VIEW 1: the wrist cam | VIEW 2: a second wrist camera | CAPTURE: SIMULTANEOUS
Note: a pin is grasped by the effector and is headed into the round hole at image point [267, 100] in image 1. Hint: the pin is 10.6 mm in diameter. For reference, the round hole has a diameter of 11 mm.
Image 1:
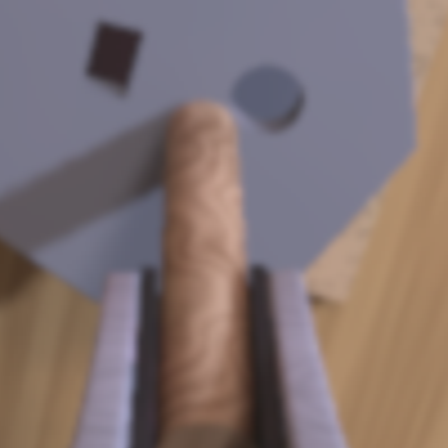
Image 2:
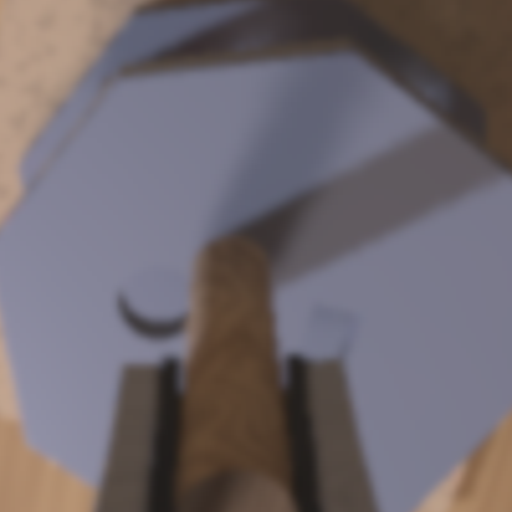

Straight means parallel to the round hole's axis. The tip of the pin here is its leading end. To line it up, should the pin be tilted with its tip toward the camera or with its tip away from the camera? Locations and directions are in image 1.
Tilt it 6° with its tip away from the camera.
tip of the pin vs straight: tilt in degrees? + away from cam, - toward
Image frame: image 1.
-6°
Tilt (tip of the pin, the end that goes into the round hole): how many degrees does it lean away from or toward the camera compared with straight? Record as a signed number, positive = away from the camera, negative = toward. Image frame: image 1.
-6°
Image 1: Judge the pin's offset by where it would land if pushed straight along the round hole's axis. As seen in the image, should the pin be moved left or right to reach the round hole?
Right
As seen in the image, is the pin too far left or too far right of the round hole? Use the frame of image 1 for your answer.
Too far left
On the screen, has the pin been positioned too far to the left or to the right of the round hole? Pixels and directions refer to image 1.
It has been positioned too far to the left.
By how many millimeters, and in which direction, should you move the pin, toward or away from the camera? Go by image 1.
4 mm toward the camera
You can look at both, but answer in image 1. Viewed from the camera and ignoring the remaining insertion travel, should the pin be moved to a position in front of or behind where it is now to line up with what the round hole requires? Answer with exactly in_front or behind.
in_front
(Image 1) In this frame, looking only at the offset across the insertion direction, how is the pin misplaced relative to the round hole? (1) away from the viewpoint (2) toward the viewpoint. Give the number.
1
